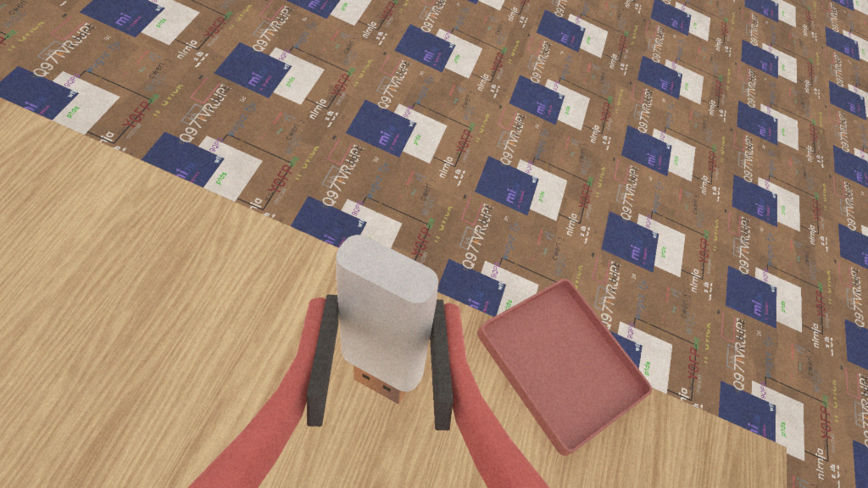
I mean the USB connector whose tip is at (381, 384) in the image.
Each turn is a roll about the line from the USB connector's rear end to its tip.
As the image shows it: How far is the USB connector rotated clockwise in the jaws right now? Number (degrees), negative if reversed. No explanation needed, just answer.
28
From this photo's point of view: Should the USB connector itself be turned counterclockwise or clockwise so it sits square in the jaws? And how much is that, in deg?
Counterclockwise, 28°
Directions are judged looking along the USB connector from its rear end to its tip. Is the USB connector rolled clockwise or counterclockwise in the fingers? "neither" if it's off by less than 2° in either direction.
Clockwise
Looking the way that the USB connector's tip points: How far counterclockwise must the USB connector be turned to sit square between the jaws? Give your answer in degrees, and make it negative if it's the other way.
28
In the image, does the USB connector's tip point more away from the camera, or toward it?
Away
